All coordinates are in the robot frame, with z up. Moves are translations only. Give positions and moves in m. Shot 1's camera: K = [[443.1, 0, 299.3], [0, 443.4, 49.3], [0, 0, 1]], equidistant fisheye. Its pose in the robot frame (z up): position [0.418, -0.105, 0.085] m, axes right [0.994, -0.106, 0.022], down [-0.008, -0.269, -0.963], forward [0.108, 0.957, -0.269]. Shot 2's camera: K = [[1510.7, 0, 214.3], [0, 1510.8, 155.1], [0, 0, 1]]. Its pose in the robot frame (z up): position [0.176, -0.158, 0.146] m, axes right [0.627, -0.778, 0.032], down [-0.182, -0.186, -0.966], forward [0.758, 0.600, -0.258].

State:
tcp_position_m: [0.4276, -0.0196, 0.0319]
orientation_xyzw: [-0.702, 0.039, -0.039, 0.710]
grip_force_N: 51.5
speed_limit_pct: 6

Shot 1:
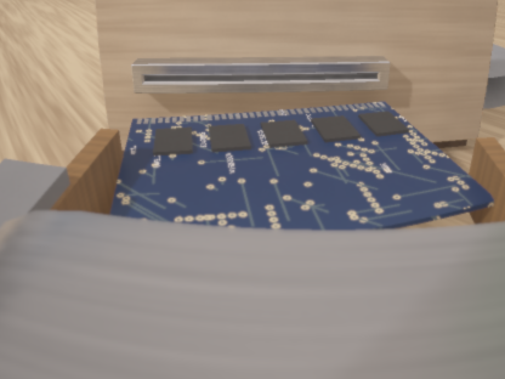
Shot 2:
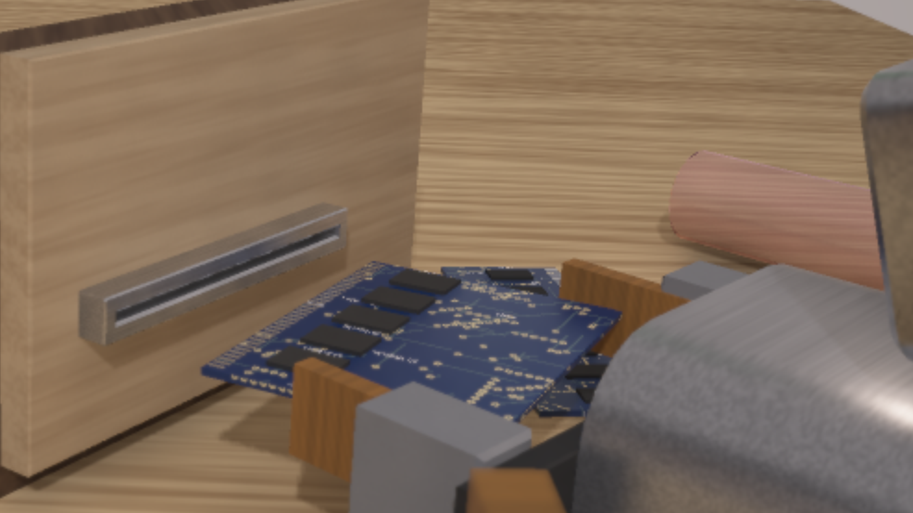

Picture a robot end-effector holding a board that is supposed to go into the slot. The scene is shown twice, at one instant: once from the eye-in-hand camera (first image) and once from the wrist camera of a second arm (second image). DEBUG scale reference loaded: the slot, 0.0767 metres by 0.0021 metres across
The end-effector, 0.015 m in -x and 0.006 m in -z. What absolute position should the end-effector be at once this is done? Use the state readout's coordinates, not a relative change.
[0.4126, -0.0196, 0.0259]
